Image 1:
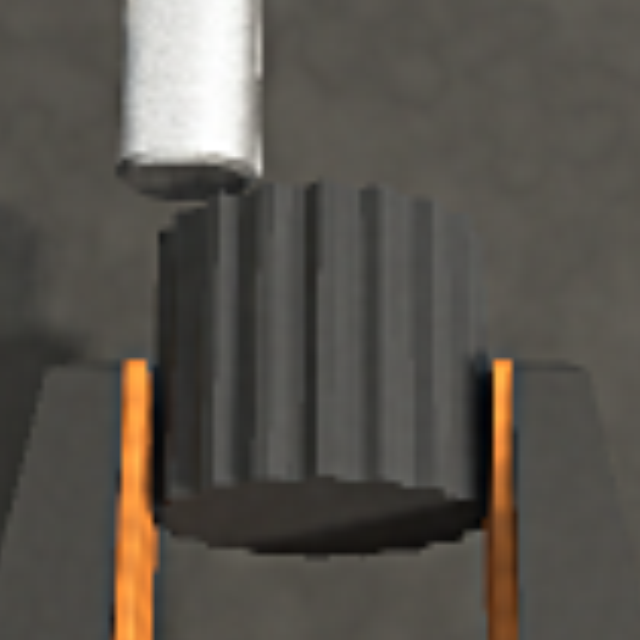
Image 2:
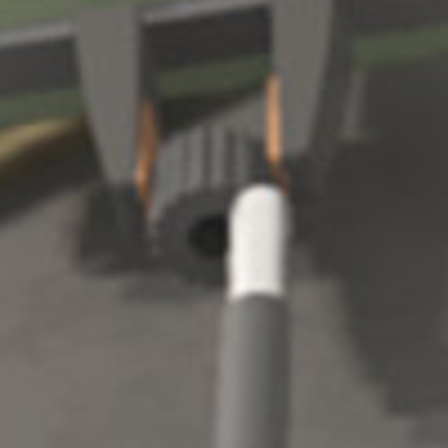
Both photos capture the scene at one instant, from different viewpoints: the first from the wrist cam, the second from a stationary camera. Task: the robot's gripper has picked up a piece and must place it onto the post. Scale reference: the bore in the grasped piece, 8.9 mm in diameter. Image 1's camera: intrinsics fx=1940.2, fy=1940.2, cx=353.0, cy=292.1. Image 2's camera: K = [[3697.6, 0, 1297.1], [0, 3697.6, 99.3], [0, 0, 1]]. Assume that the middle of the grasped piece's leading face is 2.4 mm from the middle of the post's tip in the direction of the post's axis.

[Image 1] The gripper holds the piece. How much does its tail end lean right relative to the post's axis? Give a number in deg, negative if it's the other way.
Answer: 1

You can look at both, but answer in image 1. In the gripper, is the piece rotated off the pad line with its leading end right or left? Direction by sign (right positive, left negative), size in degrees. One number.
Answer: 0

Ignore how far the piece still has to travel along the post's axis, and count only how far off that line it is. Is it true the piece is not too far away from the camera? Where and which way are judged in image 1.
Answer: No

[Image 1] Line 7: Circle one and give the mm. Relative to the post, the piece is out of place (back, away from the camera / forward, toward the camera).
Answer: Back, away from the camera, 4.3 mm

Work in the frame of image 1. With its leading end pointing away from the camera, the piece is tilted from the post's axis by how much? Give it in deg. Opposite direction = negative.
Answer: 4

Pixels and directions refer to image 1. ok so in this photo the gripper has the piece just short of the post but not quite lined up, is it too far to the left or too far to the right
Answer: too far to the right

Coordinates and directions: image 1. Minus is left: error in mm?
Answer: 8.4 mm
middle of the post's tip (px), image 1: [186, 182]
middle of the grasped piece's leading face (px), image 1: [321, 245]
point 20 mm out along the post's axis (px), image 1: [172, 509]
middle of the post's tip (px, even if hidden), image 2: [262, 210]
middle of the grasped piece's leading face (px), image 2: [216, 237]
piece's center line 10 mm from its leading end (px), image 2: [216, 202]
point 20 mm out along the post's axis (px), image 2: [265, 149]
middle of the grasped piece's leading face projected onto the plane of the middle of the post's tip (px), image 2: [216, 244]
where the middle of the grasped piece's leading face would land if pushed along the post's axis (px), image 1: [322, 209]
